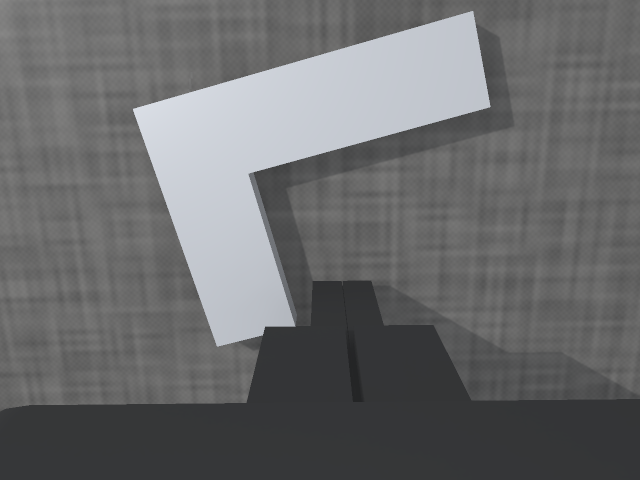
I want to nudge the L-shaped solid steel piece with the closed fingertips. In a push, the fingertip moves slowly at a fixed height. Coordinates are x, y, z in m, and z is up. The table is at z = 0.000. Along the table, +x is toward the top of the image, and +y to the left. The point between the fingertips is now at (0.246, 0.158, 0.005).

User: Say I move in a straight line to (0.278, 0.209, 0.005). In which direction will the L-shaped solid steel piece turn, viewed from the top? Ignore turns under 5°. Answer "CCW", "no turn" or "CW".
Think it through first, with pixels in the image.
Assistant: The push goes from (341, 307) to (184, 215).
In the image, it goes mostly left.
The center of mass is at (284, 161).
The push's line passes below the center of mass.
Pushing left, below the center of mass, turns it clockwise.
Answer: CW

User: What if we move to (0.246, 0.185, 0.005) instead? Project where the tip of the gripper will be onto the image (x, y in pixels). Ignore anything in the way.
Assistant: (263, 307)

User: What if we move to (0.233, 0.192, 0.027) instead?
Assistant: (233, 372)
